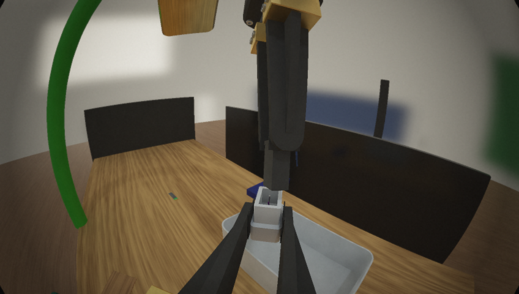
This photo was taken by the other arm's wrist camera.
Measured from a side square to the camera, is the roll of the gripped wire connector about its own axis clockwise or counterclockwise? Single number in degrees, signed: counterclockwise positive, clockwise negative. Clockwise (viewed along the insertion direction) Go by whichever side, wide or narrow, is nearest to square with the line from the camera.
19
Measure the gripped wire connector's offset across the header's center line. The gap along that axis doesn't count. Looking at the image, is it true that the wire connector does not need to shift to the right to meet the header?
Yes
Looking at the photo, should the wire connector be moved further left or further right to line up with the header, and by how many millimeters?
Further left, 2.5 mm
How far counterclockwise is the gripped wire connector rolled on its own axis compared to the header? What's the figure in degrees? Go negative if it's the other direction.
20
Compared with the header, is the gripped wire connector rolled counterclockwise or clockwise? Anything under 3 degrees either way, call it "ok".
Counterclockwise
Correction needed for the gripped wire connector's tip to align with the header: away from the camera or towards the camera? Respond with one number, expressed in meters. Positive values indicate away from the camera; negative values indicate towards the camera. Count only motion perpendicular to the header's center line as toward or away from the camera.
0.0000
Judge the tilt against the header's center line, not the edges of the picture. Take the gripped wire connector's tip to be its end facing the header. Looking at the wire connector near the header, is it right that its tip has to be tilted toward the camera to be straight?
No
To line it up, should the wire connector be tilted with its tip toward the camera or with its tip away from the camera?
Tilt it 20° with its tip away from the camera.
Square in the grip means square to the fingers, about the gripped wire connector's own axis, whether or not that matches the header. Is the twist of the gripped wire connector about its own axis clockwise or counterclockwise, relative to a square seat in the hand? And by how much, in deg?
0 degrees
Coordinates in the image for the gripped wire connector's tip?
(274, 187)
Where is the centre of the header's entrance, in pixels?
(269, 196)
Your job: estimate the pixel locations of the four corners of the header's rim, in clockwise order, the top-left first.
(262, 188), (278, 189), (277, 205), (258, 203)
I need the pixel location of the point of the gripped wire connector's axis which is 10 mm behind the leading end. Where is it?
(276, 168)
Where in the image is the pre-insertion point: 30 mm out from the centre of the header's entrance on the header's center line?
(273, 140)
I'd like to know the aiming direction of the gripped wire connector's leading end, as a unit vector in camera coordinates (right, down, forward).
[-0.05, 1.00, -0.05]
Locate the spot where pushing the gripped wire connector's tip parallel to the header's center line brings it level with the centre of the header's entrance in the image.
(274, 196)
